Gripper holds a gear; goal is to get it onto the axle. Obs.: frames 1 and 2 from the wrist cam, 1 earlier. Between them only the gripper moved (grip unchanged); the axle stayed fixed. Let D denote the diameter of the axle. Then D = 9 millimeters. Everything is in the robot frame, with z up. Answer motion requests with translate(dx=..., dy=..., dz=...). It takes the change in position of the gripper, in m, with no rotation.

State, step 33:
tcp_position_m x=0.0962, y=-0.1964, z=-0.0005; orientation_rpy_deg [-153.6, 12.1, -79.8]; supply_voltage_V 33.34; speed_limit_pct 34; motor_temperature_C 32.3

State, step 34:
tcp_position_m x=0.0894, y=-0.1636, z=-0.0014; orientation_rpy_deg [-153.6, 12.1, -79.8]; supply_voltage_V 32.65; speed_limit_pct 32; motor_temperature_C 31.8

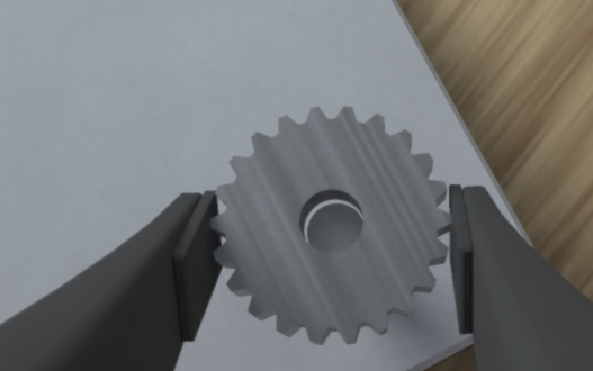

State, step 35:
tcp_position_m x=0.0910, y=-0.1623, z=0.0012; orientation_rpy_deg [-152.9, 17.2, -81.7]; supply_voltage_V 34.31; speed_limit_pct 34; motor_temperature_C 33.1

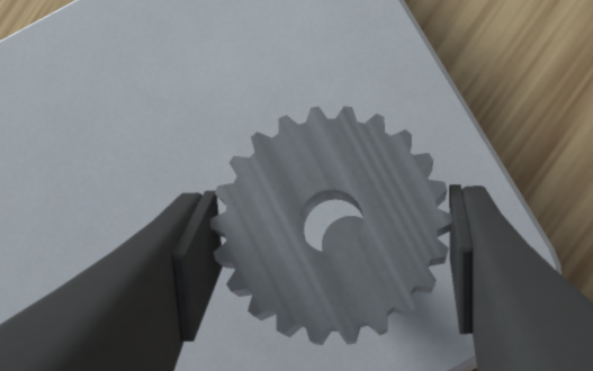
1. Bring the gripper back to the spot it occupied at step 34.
translate(dx=-0.0016, dy=-0.0013, dz=-0.0026)
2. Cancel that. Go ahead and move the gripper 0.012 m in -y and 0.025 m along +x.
translate(dx=0.0250, dy=-0.0120, dz=0.0000)
